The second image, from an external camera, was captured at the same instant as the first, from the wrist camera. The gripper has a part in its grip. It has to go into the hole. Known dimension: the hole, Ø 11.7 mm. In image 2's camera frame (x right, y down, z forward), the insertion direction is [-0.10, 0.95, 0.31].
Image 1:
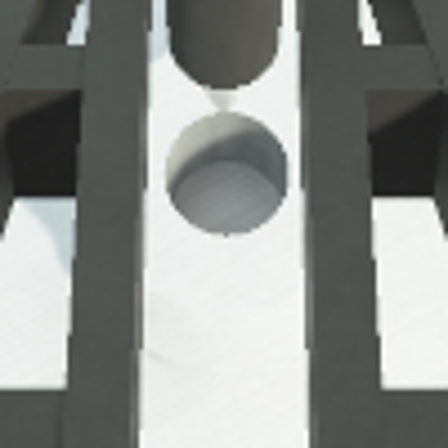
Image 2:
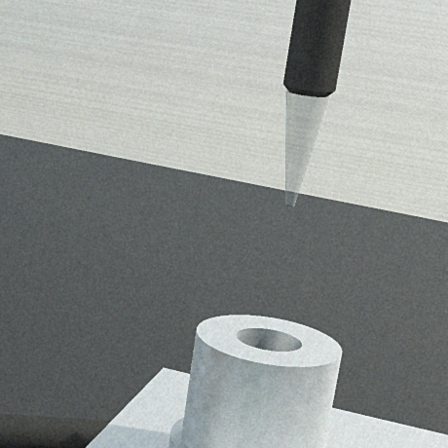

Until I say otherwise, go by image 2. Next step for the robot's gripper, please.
It's lined up and straight, so push it straight in.
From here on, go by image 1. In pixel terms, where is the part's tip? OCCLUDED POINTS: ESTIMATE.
x=223, y=104
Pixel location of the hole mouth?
x=227, y=173
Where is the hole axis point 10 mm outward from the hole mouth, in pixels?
x=227, y=147
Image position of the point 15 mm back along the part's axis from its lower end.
x=223, y=54
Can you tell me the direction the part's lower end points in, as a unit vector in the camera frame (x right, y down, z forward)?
[0.00, 0.42, 0.91]
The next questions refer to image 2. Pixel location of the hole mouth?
x=268, y=339
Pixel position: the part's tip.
x=289, y=205
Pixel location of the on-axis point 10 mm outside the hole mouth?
x=277, y=285
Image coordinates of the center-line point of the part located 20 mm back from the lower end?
x=309, y=88
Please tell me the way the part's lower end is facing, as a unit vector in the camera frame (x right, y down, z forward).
[-0.10, 0.95, 0.31]
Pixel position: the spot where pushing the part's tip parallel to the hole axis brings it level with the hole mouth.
x=267, y=339
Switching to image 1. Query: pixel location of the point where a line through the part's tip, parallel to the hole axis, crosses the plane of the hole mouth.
x=223, y=173
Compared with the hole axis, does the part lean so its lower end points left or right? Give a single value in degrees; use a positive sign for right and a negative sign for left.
0
